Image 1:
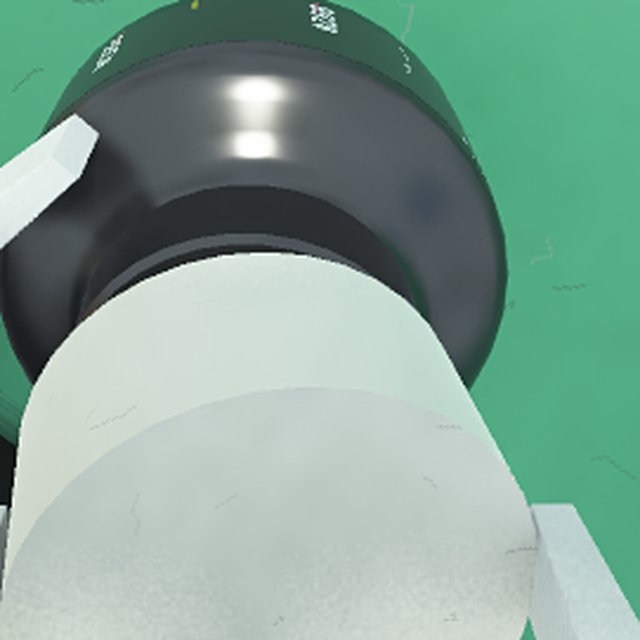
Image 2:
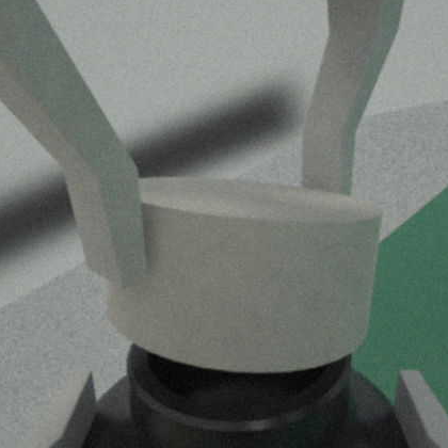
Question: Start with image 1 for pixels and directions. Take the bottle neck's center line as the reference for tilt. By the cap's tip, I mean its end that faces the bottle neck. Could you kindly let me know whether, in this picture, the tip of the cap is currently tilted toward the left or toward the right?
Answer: The tip is tilted toward the left.
